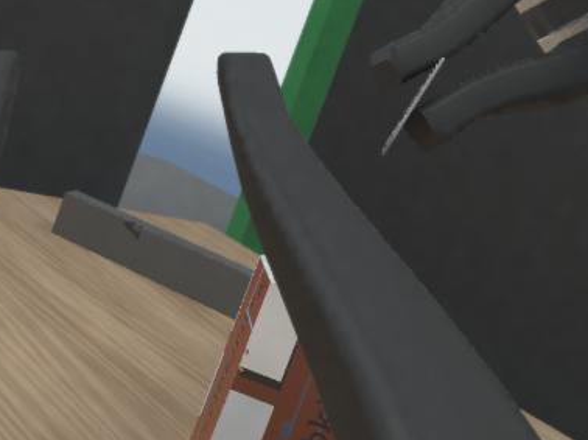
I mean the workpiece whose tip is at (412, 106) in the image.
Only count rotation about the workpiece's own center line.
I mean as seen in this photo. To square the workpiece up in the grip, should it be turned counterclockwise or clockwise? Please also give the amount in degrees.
Clockwise, 29.7 deg
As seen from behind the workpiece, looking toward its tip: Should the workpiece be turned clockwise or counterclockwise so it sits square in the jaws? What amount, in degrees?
Counterclockwise, 29.7 deg
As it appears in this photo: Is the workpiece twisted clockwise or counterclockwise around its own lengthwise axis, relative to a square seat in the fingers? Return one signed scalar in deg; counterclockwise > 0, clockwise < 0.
+29.7
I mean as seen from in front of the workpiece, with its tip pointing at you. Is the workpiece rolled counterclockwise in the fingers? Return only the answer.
Yes
